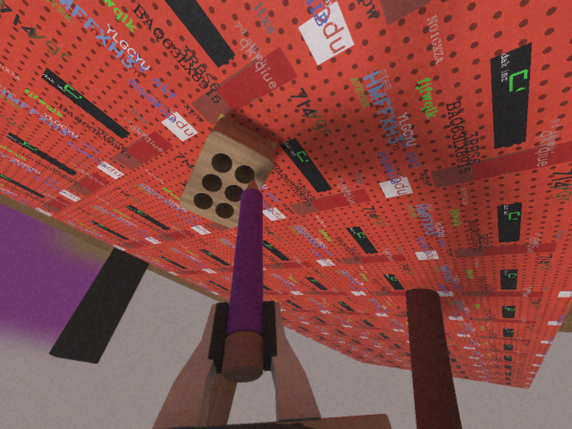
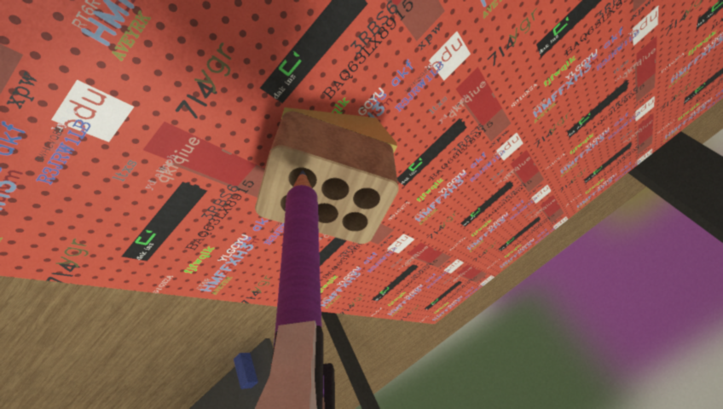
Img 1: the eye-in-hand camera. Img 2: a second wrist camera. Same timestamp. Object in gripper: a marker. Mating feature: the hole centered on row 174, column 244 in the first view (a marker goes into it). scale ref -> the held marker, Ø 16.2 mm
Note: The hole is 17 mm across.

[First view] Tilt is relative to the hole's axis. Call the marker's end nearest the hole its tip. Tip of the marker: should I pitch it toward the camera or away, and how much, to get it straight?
Away, 6°

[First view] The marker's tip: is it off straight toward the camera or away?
Toward, by 6°.

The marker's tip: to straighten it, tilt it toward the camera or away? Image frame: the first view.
Away, by 6°.

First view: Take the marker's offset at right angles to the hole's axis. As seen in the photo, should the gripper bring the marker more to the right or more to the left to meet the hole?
It should bring it more to the left.

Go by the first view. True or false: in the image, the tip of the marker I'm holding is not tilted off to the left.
False

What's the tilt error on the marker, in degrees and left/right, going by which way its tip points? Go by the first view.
2° left
